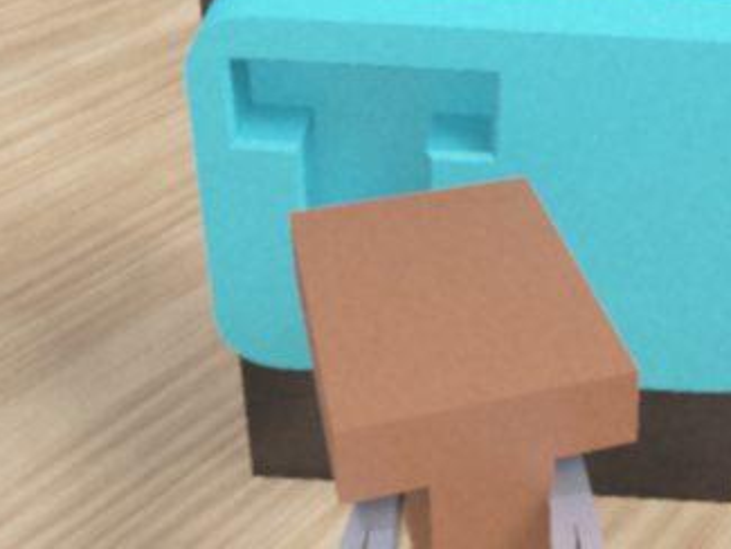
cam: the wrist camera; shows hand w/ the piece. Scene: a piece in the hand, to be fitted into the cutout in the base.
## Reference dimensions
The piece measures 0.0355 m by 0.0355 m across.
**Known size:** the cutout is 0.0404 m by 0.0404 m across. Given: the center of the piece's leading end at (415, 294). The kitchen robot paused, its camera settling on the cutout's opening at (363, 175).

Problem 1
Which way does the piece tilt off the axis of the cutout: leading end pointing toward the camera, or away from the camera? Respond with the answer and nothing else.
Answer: Away

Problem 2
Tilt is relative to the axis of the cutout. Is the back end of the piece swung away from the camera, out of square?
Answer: No

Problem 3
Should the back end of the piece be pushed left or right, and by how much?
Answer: Left, 16.2°

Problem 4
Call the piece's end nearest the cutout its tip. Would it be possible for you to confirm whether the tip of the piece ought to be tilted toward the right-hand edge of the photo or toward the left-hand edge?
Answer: It ought to be tilted toward the right-hand edge.

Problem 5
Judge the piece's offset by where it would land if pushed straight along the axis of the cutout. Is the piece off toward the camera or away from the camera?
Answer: away from the camera

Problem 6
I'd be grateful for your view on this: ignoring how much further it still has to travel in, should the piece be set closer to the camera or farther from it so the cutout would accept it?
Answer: closer
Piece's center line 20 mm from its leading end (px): (444, 378)
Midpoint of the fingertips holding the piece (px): (477, 448)
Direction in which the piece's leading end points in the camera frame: [-0.28, -0.36, 0.89]
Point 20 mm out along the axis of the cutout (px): (343, 261)
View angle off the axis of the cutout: 39.3°
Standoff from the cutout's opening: 0.015 m
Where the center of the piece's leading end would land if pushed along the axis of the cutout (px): (425, 227)
